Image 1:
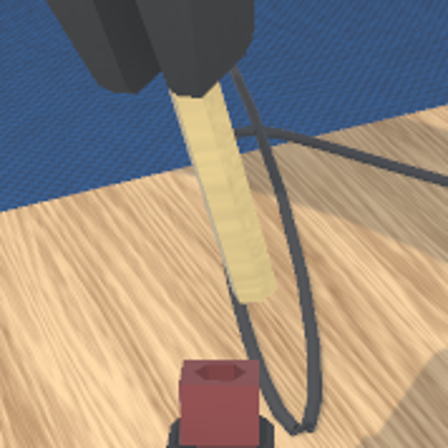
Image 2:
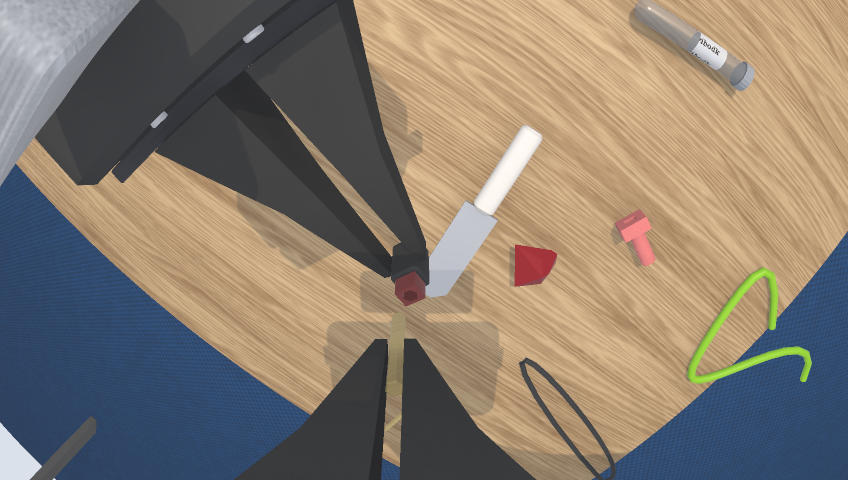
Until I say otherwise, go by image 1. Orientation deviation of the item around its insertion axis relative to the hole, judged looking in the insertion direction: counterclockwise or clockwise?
clockwise
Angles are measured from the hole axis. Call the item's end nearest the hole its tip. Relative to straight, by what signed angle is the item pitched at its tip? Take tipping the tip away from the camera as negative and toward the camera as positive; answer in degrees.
-21°
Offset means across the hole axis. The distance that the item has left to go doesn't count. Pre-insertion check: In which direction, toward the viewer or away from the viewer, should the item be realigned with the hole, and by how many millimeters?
Away from the viewer, 1.1 mm
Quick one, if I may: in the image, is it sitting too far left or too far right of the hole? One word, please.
right
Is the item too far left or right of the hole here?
right
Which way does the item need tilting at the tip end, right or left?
Left
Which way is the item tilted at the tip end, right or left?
Right
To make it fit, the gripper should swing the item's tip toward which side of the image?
Left
